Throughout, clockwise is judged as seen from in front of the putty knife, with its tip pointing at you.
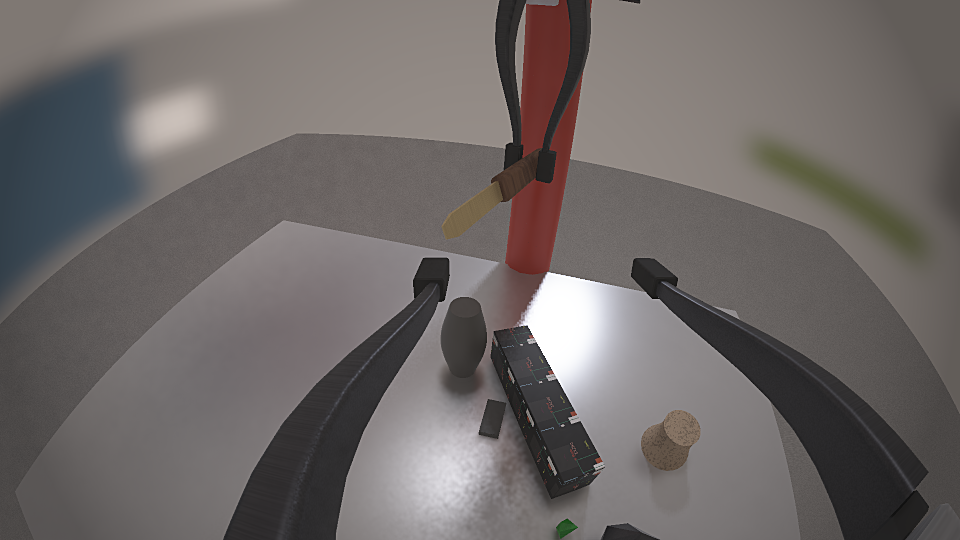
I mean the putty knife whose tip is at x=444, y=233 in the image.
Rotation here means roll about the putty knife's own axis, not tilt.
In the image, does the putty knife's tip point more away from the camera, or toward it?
Toward
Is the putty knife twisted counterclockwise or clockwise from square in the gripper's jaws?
Counterclockwise
